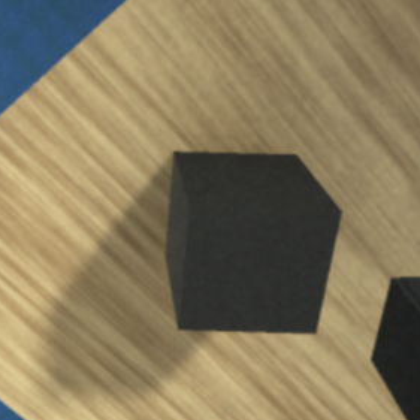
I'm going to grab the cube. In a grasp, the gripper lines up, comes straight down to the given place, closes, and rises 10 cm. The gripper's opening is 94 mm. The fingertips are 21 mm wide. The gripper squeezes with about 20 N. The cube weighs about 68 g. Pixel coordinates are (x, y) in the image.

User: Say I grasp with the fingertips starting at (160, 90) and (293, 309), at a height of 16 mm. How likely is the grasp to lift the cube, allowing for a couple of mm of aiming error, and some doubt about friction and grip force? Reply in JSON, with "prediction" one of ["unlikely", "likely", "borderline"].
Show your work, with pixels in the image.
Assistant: Way in: clear.
The fingers overlap it by 26 mm from their tips.
Width at the pads: 58 mm
Once gripped, the pads press on it about 5° from head-on.
Weight: about 68 g
Center of mass: (240, 237), 2 mm horizontally from the middle of where it's gripped
The pads can hold that.
Answer: {"prediction": "likely"}
